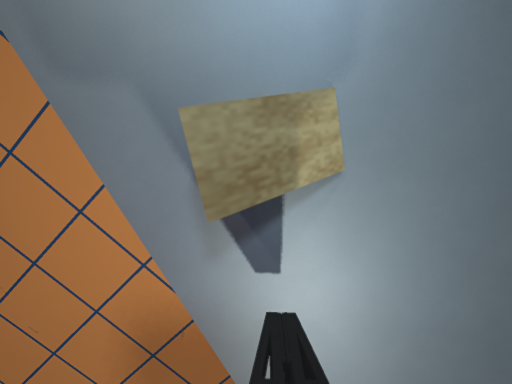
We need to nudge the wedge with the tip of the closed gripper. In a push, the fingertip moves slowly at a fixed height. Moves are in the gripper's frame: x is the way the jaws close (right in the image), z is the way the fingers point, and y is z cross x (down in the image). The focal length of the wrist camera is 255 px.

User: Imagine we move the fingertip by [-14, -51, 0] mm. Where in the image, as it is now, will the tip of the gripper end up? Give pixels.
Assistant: [244, 192]

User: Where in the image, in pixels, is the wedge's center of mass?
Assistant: [258, 148]

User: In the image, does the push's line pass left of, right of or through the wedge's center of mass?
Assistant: Left of it

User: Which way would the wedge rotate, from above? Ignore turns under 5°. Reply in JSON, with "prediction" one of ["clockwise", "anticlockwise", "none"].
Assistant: {"prediction": "clockwise"}
